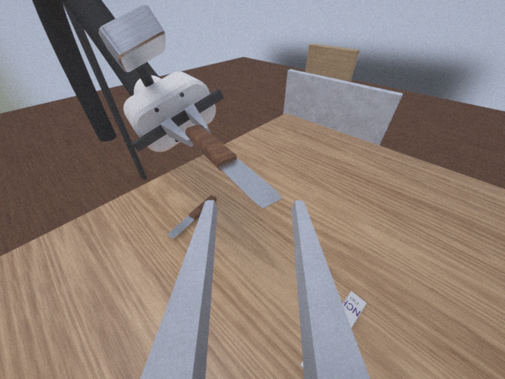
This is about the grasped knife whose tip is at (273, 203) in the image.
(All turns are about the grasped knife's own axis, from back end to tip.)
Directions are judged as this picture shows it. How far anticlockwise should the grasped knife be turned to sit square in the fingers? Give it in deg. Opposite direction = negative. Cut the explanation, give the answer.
17.3
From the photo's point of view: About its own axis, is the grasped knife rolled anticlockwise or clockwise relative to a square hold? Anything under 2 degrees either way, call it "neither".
clockwise
